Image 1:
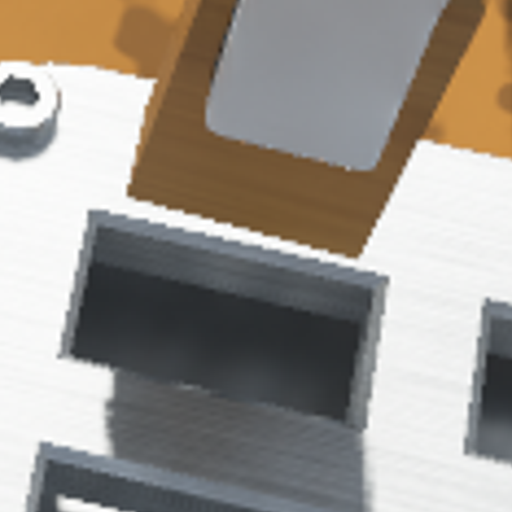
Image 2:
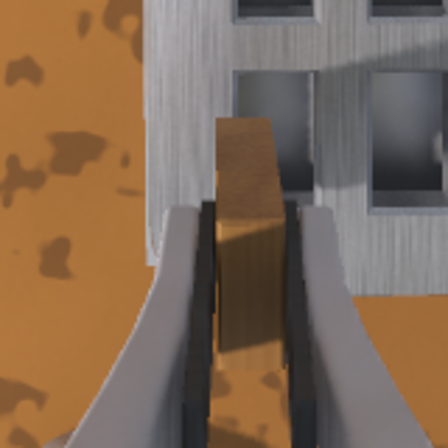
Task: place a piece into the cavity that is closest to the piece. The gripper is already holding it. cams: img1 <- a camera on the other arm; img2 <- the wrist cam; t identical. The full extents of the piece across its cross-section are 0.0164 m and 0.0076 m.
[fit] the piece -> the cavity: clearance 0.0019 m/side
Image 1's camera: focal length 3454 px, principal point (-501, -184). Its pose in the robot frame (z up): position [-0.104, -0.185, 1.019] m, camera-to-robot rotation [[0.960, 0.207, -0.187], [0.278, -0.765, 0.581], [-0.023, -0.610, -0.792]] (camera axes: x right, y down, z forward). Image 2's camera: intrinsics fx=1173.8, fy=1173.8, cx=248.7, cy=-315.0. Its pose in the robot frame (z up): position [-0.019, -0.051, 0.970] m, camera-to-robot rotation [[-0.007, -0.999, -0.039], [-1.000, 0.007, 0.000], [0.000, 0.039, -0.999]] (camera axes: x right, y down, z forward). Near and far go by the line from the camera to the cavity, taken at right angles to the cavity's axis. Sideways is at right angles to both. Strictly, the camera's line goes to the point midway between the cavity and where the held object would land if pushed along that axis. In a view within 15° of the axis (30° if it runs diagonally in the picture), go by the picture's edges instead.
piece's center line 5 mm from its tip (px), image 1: (263, 152)
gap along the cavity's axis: 9.7 mm
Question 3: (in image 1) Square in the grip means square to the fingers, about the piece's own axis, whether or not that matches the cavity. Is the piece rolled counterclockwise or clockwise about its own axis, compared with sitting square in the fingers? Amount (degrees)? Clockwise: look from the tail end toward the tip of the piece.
0°
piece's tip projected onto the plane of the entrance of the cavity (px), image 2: (243, 146)
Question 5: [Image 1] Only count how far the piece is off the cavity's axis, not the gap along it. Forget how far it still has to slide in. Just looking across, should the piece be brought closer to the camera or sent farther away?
closer
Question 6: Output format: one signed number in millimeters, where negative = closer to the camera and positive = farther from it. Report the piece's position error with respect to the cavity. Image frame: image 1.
4.9
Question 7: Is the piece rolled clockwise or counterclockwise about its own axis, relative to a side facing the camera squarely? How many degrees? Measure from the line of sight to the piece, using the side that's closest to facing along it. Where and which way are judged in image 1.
11° counterclockwise
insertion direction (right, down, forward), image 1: [0.02, 0.61, 0.79]
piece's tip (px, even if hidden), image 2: (242, 176)
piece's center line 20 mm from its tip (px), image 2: (247, 240)
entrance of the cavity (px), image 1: (224, 316)
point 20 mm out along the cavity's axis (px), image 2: (280, 209)
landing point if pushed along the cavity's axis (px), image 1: (228, 256)
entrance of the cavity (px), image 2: (276, 143)
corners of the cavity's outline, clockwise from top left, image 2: (237, 75), (315, 75), (315, 210), (238, 210)
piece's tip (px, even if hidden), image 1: (248, 186)
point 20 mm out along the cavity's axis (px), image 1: (267, 168)
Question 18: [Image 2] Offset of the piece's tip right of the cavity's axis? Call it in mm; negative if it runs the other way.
-5.0
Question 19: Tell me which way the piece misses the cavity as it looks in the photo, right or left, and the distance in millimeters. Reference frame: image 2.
Left, 5.0 millimeters
